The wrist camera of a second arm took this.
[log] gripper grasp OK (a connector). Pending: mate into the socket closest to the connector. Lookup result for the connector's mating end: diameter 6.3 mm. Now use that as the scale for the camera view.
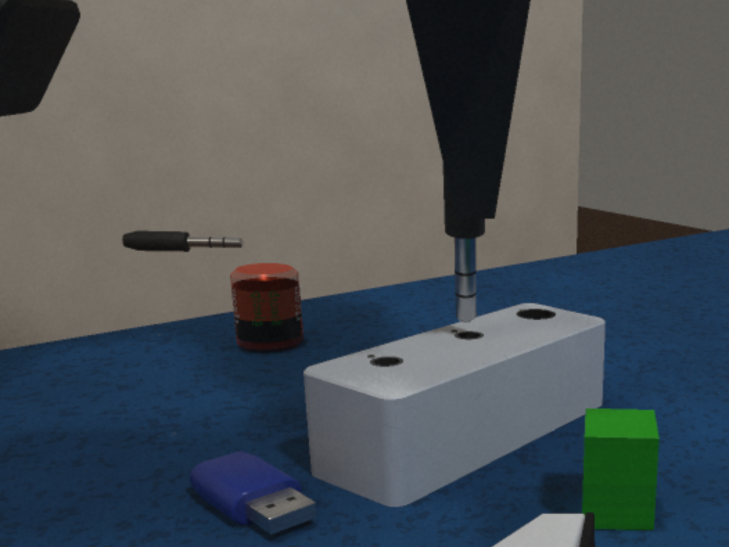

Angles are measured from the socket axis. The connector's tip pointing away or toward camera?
away
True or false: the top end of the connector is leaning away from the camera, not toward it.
False
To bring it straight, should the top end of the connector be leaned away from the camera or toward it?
Lean it 13.7 degrees away from the camera.
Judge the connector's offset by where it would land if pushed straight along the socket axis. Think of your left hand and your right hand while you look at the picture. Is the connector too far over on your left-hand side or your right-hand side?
It's too far over on the left-hand side.
